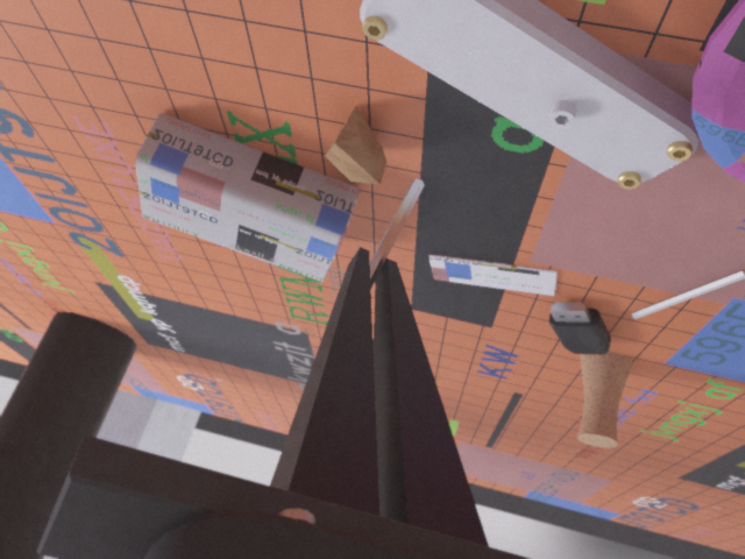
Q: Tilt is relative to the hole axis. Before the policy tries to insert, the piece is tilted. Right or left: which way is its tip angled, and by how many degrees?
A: Right, 8 degrees
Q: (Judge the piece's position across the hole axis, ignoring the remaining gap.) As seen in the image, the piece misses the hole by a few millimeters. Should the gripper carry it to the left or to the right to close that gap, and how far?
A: To the right, 30.8 mm
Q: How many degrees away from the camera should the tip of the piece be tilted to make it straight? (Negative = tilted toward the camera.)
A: -8°
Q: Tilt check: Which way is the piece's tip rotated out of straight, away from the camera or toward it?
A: The tip is rotated 8° away from the camera.
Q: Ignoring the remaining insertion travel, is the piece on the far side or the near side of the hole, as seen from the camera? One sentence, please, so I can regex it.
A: It is on the far side.
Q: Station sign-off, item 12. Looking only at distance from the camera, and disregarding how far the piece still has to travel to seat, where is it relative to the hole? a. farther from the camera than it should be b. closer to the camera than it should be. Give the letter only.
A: a
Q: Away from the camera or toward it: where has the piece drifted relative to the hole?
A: Away from it
